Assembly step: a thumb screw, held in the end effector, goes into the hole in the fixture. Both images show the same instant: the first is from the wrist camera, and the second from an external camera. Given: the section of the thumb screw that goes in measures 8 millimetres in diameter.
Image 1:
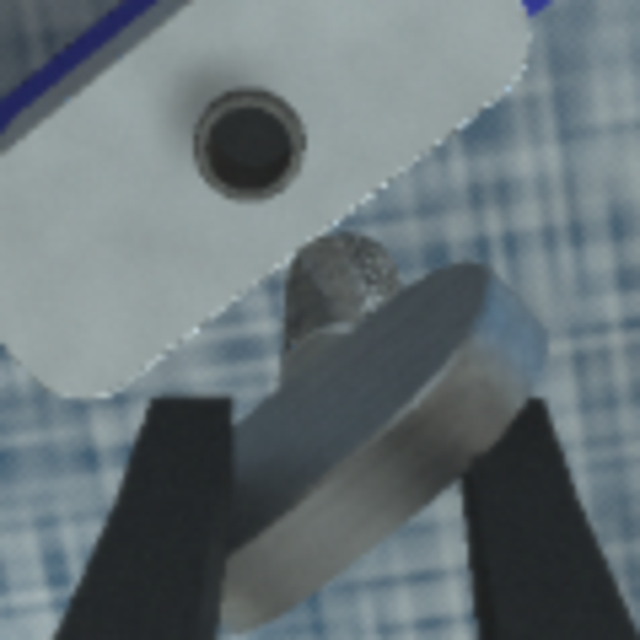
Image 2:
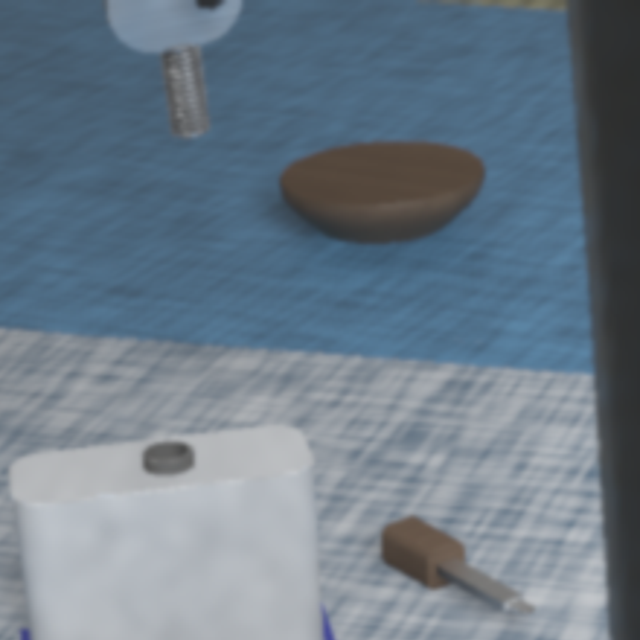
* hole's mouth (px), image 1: (248, 149)
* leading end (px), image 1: (343, 284)
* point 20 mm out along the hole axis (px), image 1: (238, 192)
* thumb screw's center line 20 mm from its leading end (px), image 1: (342, 401)
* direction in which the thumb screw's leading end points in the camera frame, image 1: [0.00, -0.37, 0.93]
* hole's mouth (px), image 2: (167, 450)
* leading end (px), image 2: (190, 130)
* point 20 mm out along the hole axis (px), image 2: (159, 361)
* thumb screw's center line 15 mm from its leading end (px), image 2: (180, 55)
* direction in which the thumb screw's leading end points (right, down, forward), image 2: [0.12, 0.79, 0.60]
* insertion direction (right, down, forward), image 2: [0.08, 0.84, 0.54]
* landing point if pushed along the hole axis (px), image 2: (216, 449)
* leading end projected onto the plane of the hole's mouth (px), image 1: (346, 108)
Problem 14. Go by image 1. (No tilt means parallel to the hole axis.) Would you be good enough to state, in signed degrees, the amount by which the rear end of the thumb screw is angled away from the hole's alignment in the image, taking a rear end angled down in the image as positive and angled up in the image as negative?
+5°
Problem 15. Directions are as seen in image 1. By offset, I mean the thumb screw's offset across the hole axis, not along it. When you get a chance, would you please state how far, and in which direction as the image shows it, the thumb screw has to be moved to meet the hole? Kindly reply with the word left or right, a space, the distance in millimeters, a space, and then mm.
left 9.7 mm
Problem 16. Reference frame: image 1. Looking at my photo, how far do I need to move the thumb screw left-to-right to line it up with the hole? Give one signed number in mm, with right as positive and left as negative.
-9.7 mm
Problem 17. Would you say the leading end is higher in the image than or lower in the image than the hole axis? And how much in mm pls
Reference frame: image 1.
4.1 mm higher
